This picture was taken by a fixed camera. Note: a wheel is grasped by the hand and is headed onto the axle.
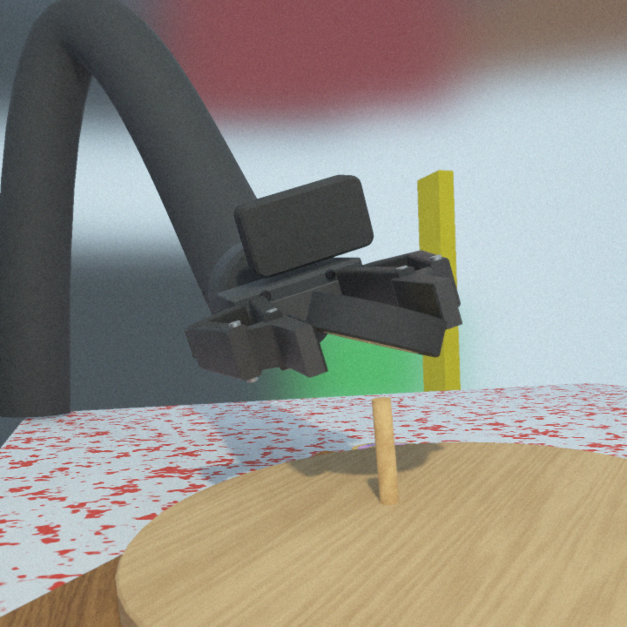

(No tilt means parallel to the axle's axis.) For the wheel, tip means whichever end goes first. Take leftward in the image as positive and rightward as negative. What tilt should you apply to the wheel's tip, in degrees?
-17.4°

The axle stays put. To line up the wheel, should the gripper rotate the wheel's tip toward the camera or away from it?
Rotate the tip 7.9° away from the camera.

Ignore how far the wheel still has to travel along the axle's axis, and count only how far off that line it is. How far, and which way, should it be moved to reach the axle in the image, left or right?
2 mm right

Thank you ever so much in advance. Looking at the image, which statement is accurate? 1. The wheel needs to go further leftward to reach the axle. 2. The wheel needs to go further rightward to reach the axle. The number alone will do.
2

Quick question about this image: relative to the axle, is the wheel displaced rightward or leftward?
It's displaced leftward.

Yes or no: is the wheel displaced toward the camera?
No
